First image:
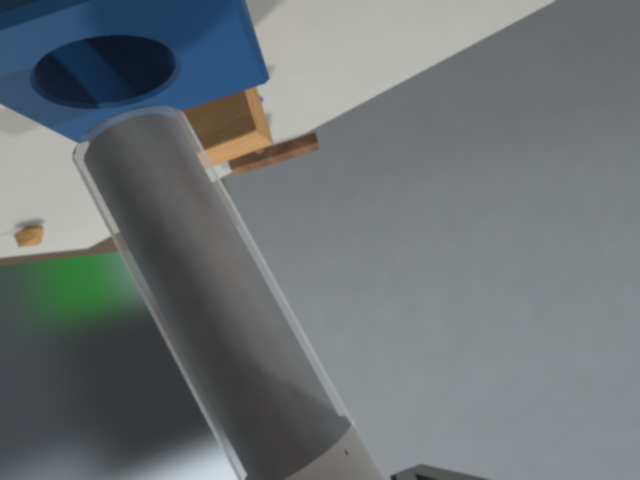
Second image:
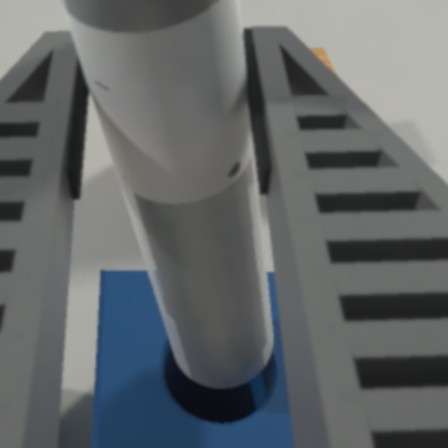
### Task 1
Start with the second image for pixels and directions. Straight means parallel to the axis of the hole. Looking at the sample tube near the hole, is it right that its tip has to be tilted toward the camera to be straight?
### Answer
Yes
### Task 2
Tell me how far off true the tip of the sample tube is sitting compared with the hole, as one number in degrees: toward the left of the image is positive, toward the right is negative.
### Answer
-11°
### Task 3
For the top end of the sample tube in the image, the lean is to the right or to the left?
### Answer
left
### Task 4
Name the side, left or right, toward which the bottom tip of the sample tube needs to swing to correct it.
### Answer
left
